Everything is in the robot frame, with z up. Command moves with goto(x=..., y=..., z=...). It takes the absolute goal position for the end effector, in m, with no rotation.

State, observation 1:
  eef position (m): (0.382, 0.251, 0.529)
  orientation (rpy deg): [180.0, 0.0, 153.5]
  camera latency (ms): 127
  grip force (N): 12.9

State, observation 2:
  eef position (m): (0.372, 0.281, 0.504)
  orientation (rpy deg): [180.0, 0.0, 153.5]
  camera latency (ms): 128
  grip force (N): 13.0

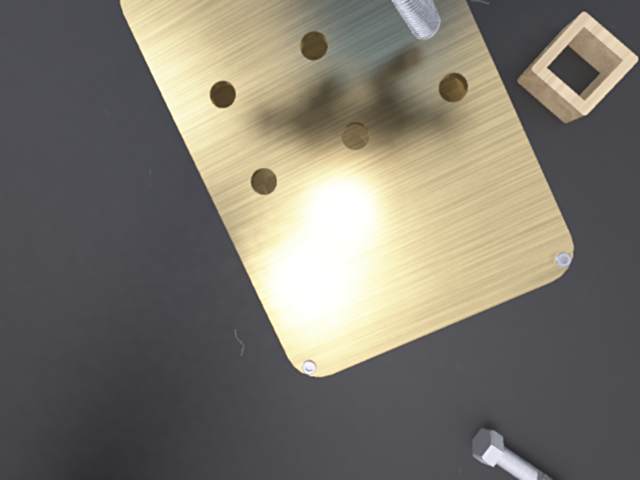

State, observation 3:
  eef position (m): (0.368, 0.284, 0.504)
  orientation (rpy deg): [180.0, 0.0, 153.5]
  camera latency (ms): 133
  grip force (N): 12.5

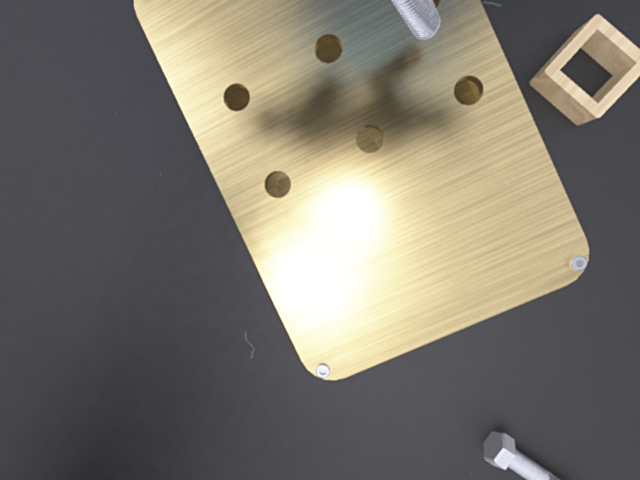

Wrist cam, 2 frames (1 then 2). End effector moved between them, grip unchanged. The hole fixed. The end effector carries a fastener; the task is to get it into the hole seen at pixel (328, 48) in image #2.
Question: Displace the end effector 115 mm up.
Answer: goto(x=0.368, y=0.284, z=0.619)
